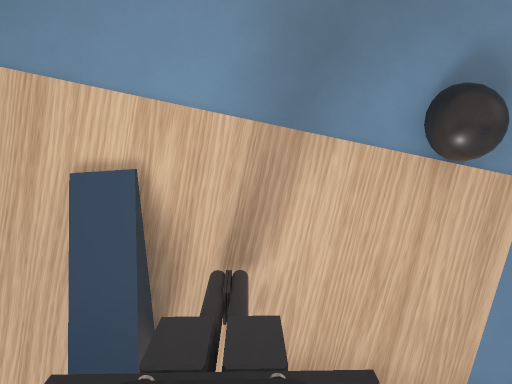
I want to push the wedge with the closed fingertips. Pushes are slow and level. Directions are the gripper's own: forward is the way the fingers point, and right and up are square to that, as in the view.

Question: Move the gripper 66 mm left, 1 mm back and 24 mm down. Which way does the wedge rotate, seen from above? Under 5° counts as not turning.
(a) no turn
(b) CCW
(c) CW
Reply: c

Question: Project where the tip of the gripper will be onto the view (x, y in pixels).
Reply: (96, 331)

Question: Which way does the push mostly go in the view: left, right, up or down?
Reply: left

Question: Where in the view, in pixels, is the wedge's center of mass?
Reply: (111, 295)
